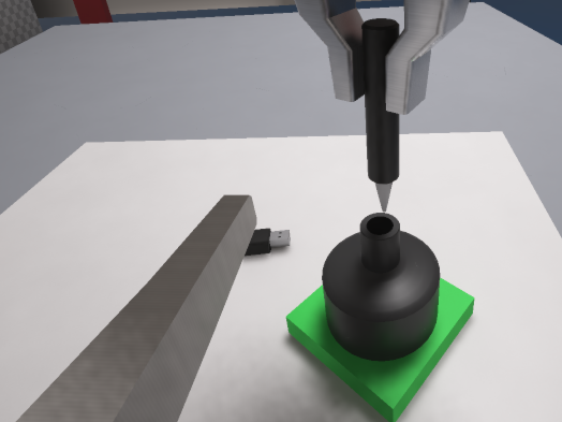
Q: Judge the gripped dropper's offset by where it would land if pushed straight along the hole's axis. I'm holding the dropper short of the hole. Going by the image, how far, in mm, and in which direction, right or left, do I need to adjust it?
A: 2 mm, left
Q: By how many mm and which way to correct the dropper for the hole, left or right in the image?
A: 2 mm left
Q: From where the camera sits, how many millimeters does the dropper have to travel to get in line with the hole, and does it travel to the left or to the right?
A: 2 mm, to the left
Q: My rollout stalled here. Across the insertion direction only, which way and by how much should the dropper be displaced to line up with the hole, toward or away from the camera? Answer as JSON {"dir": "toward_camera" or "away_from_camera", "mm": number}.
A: {"dir": "toward_camera", "mm": 3}
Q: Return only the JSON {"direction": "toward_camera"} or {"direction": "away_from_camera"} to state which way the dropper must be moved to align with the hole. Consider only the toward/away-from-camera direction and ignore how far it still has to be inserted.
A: {"direction": "toward_camera"}
